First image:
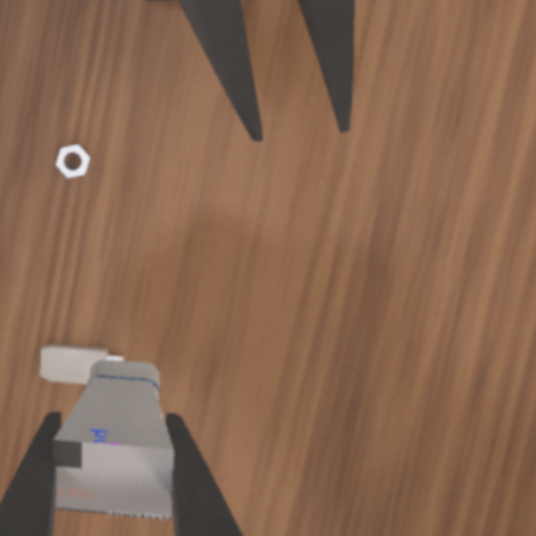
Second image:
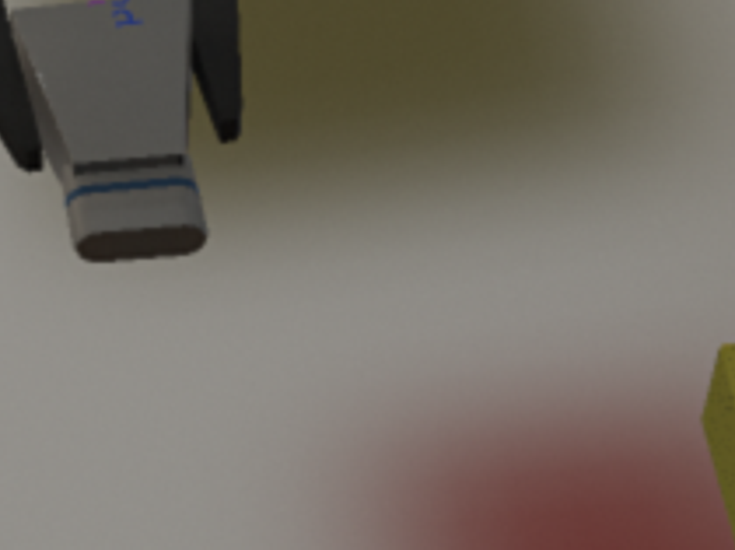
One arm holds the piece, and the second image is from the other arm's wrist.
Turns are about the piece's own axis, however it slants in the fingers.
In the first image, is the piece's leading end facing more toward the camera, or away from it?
Away
